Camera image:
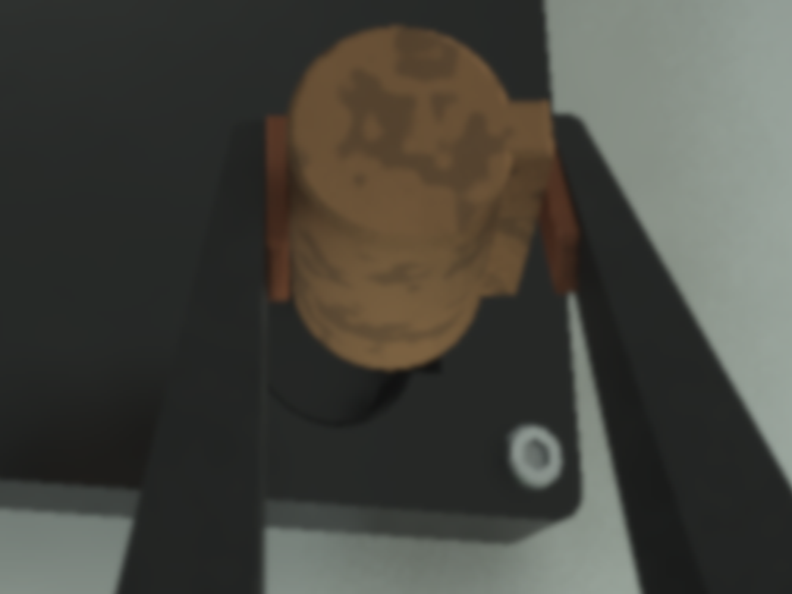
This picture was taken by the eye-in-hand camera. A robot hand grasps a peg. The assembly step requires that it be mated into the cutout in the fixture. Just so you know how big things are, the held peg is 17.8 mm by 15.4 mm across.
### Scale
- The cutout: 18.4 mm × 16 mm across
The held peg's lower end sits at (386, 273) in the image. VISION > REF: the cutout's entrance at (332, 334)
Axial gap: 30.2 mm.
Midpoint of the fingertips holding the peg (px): (406, 138)
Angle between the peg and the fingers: 50°
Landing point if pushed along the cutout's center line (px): (270, 372)
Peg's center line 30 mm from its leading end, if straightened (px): (543, 140)
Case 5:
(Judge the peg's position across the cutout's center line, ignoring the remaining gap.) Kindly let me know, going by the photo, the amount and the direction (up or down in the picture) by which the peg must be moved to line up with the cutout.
Up, 4.1 mm
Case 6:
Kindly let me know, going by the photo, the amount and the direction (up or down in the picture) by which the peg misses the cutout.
Down, 4.1 mm
